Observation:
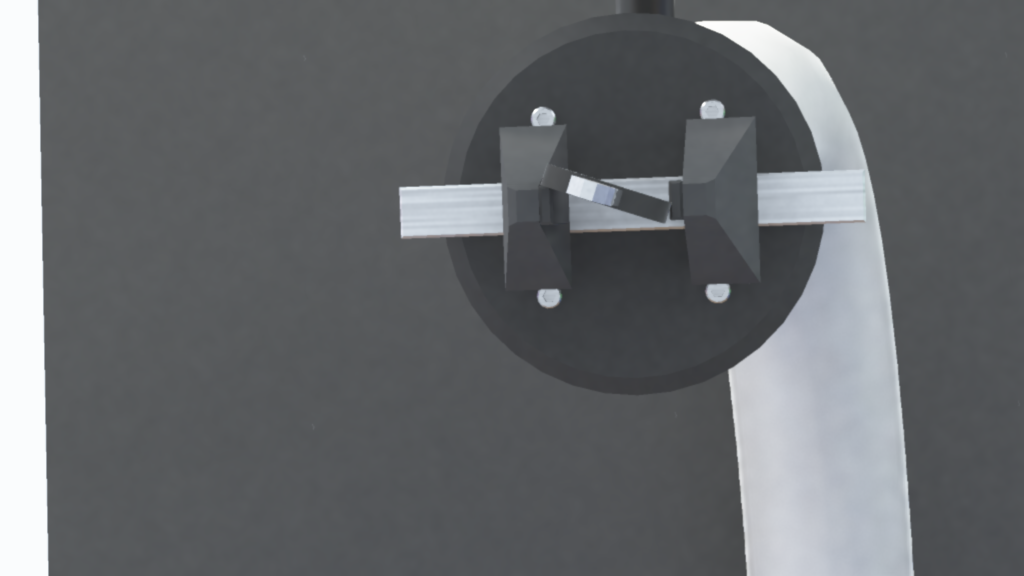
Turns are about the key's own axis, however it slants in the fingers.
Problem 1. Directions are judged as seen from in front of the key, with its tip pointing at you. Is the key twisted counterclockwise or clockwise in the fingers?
Clockwise
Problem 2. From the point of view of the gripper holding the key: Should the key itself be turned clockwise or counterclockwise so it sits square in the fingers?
Clockwise
